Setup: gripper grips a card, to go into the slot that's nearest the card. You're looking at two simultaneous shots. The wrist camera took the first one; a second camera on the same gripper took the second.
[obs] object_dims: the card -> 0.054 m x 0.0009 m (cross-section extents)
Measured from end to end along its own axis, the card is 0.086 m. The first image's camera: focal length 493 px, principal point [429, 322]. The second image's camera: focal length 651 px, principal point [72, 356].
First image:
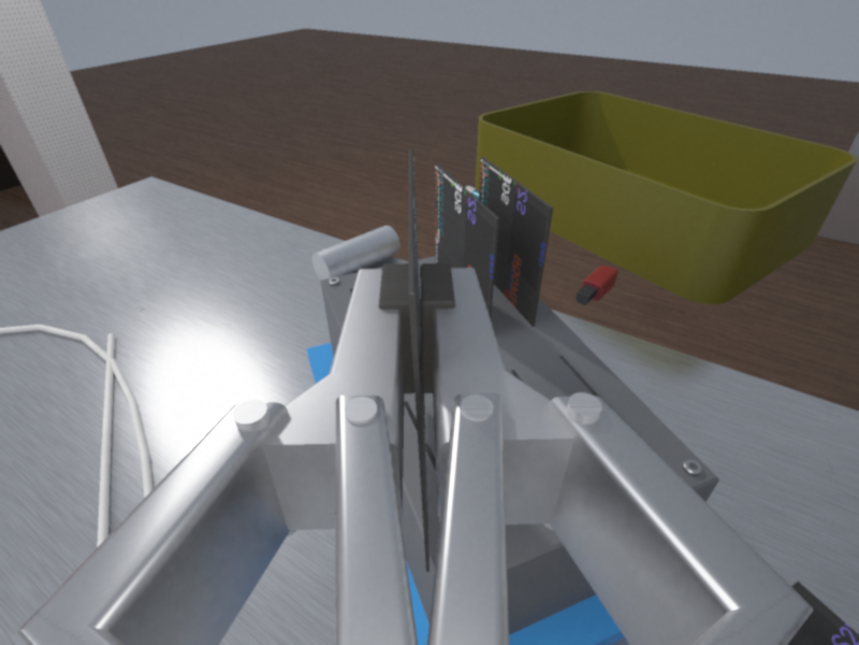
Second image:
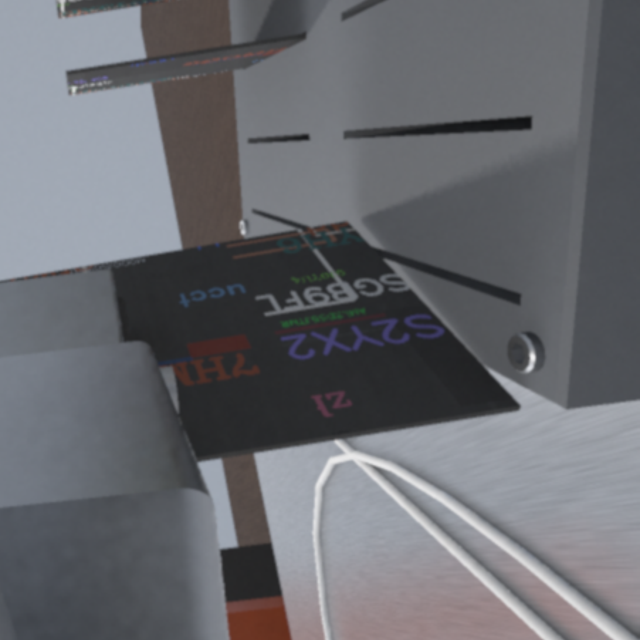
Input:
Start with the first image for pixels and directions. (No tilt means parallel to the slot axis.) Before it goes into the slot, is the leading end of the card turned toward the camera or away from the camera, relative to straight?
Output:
away

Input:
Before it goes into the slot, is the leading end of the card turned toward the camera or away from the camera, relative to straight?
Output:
away

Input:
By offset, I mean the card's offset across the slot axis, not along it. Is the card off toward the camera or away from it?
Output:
toward

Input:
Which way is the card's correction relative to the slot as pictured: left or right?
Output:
Right

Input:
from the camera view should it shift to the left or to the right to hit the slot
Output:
to the right

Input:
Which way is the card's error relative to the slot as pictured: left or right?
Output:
Left

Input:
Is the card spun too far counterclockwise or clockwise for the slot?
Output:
Clockwise
